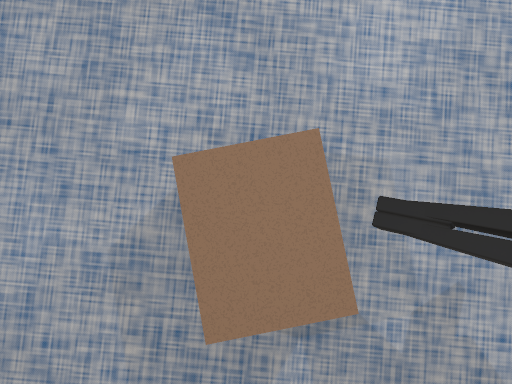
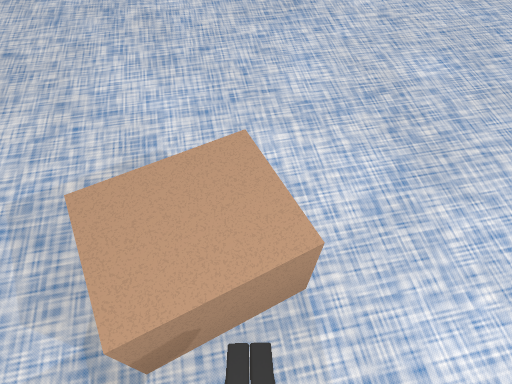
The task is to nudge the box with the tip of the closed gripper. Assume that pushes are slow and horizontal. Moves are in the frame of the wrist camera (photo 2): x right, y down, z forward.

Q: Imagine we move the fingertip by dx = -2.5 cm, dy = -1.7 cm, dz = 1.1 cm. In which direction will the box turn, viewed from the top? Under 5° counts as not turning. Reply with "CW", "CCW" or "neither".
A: CW
